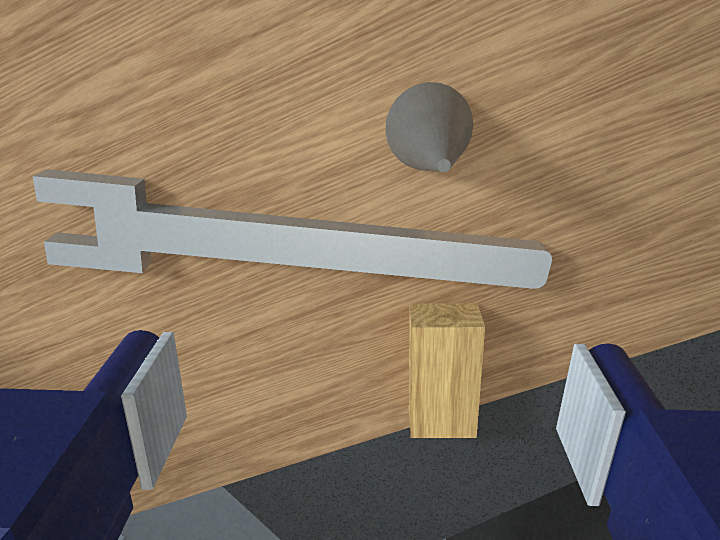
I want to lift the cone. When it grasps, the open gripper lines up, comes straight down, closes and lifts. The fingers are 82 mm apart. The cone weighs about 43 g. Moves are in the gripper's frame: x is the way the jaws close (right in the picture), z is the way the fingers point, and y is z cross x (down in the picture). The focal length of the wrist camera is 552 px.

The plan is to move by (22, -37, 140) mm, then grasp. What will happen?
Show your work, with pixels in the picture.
Open fingertips: (331, 99) and (530, 103)
Their height above the table: 60 mm
Way in: clear.
Between the pads: nothing. They close 4 mm to the side of it.
Answer: The fingers miss it, and close on air.

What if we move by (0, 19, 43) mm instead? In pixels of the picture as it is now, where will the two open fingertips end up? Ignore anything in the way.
(235, 340) and (510, 348)

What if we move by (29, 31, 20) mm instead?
(325, 426) and (630, 436)

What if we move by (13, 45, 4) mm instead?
(257, 511) and (579, 522)

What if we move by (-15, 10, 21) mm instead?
(155, 357) and (473, 367)

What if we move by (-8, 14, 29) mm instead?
(195, 352) and (495, 360)

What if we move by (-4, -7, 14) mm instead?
(179, 312) and (533, 322)

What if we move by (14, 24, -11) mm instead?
(244, 497) and (628, 511)
